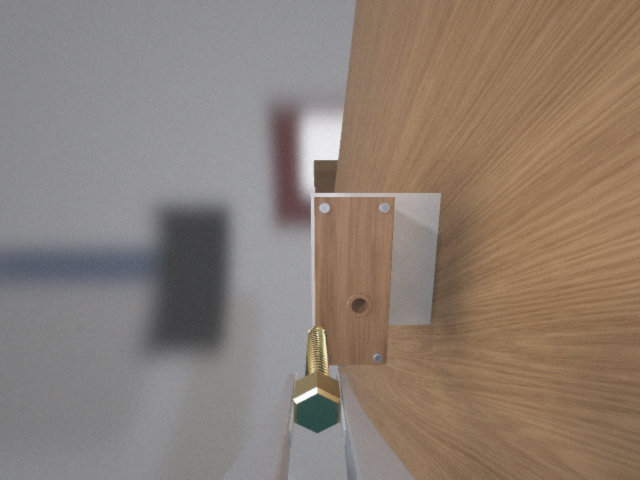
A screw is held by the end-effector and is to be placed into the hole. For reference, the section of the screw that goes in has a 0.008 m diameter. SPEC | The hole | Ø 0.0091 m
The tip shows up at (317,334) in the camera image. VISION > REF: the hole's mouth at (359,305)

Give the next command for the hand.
Move the screw 22.3 mm right and 8.0 mm away from the camera. Then guide it straight in.
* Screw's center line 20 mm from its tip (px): (317,367)
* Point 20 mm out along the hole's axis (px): (366,324)
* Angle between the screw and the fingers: 0°
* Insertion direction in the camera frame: [-0.02, -0.18, 0.98]
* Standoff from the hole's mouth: 32.7 mm
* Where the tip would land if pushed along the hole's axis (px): (317,300)
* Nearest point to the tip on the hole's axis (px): (373,340)
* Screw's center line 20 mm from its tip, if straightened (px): (317,367)
